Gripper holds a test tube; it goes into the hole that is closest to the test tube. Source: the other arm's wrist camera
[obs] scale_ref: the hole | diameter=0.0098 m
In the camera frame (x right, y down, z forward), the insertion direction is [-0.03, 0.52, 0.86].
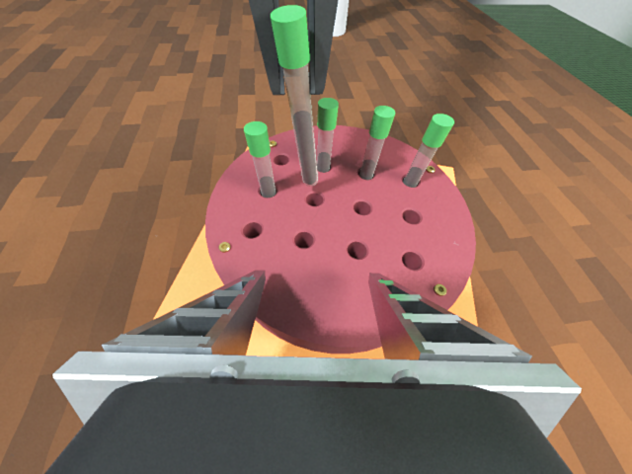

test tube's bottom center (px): (310, 180)
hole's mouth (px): (314, 198)
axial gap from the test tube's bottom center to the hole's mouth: 8.6 mm
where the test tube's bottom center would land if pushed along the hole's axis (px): (310, 191)

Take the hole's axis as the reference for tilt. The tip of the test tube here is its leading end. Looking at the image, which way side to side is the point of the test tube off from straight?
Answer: Right

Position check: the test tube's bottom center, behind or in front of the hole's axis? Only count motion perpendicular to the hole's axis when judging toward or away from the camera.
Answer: behind

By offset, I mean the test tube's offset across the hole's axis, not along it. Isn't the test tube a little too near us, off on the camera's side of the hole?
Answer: No

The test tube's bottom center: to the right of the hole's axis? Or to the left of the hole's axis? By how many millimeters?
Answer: left, 2.6 mm

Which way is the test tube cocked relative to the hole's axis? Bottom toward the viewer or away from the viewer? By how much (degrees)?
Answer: away, 4.7°
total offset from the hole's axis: 5.6 mm
